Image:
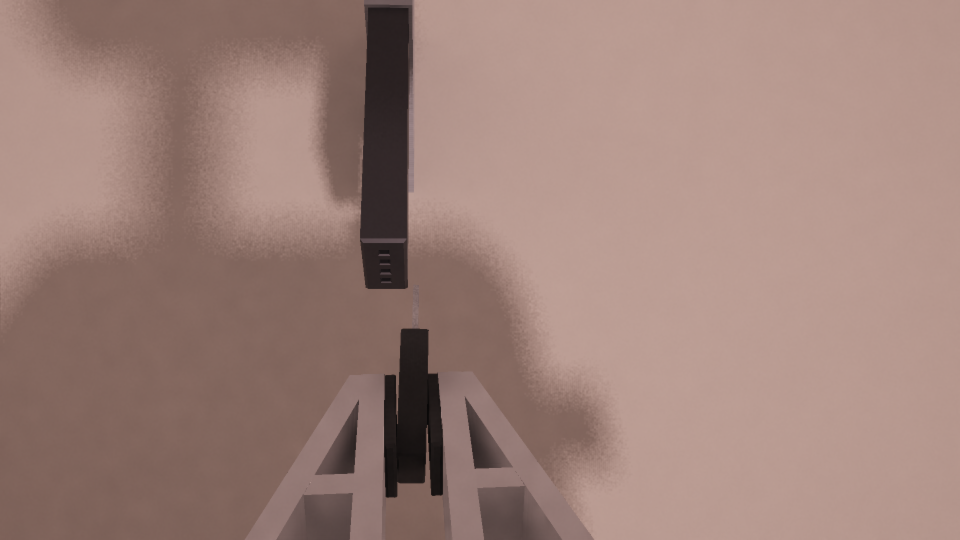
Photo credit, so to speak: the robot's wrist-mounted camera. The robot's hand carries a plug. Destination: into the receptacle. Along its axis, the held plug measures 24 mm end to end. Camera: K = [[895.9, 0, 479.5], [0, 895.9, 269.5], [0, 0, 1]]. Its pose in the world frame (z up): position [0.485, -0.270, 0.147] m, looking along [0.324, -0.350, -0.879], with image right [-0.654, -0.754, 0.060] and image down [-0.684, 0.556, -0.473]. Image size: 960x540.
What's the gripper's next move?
Swing the plug's tail end 2° away from the camera, pivoting on its tip. Move the plug 4.2 mm left and 5.6 mm toward the camera. Then guide it straight in.
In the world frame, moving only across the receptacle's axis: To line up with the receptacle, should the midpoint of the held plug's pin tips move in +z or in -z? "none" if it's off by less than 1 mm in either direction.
+z
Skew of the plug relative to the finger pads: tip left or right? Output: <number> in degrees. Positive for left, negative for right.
-3
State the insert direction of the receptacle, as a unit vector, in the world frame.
[0.78, -0.63, 0.00]
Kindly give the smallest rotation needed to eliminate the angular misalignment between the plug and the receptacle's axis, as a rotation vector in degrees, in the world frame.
[-1, -2, 1]
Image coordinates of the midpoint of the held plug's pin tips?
(416, 299)
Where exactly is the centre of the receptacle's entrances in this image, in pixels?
(385, 267)
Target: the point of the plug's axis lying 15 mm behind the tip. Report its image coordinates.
(413, 402)
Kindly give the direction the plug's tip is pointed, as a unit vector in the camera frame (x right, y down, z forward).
[-0.01, -0.86, 0.51]
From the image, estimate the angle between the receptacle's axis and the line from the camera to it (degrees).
62
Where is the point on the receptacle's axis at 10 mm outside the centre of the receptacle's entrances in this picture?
(383, 336)
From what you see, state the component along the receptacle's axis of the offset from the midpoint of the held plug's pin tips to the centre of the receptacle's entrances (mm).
2.0
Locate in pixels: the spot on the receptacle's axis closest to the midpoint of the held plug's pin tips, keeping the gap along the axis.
(384, 280)
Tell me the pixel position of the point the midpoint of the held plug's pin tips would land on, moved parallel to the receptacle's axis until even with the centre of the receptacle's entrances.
(416, 286)
